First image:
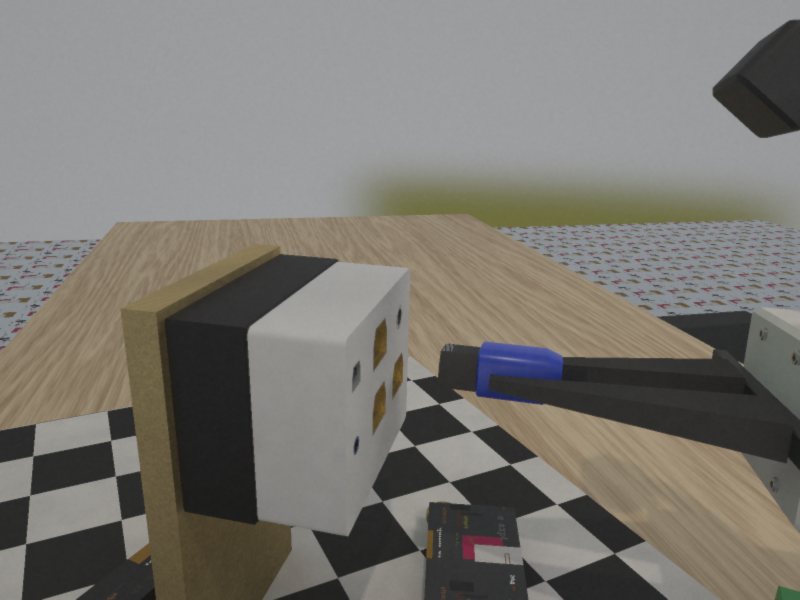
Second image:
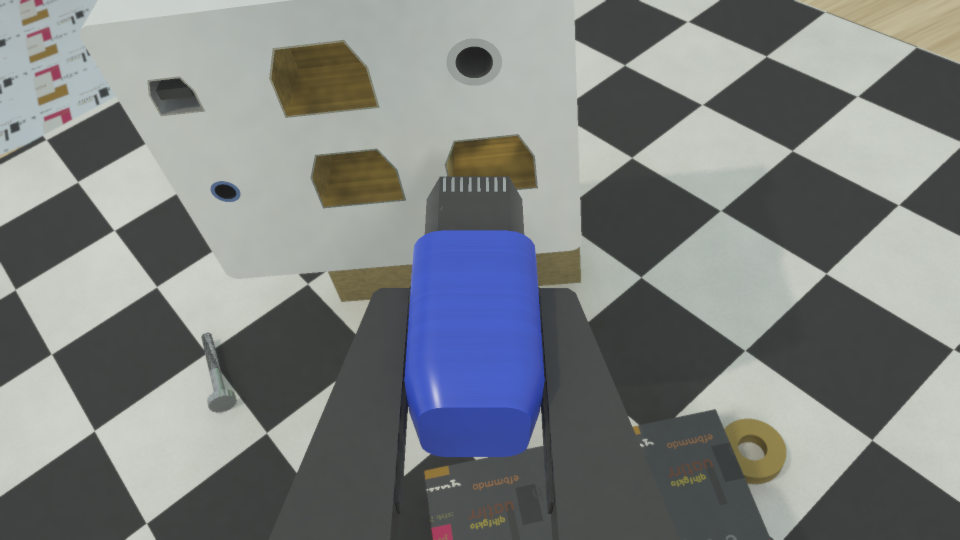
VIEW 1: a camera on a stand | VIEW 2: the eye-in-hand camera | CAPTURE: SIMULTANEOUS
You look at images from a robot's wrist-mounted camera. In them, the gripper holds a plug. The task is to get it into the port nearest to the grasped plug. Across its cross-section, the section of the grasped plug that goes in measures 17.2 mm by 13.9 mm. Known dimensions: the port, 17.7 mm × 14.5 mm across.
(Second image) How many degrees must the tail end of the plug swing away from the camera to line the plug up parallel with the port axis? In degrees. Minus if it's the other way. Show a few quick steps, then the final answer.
Leading end at [474, 203]
30 mm back along its center line: [474, 341]
If it were straight, that would be at [474, 341]
The difference has a component of 0.0 px further from the camera
At about 3.59 px/mm, that's 0.0 / 3.59 = 0.0 mm
Its tail end leans asin(0.0 / 30) = 0° that way
Answer: 0
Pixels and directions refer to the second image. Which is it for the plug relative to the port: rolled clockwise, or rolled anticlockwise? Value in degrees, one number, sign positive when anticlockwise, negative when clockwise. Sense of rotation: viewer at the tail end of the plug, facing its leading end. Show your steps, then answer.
Across its leading end, its midline runs from [427, 203] to [521, 203]
Matched to the port, that would run from [427, 208] to [521, 199]
So it's rolled about 8° clockwise
Answer: -8
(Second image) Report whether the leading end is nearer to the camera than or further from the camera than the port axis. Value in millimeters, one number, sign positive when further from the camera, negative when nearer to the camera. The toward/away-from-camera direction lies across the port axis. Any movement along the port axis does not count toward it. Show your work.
The second image: leading end at [474, 203], port at [490, 165]
The first image: leading end at [442, 363], port at [397, 374]
Let g be the gap along the axis, d the offset away from the second image's camera, and s the offset to the right in the second image
s ≈ -3.1 mm
In the second image it looks 6.7 mm out along the axis: 0.68 g + 0.73 d + 0.01 s = 6.7
In the first image it looks 16.9 mm out along the axis: 0.98 g + 0.07 d + 0.2 s = 16.9
Solving: g = 18.4 mm, d = -8.0 mm
Answer: -8.0
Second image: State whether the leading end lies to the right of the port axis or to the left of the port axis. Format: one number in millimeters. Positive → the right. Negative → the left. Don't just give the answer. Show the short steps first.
Leading end at [474, 203], port at [490, 165]
Gap along the axis ≈ 18.4 mm
Pushed straight in, it lands at [474, 136]
Its miss has a component of 15.6 px to the left
Scale that way ≈ 4.98 px/mm
Offset = 15.6 / 4.98 = 3.1 mm
Answer: -3.1
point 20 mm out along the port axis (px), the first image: [446, 380]
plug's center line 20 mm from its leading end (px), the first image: [492, 369]
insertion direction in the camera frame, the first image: [-0.97, -0.09, 0.22]
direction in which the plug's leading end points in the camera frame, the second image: [0.00, -0.78, 0.63]
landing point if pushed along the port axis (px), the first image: [397, 358]
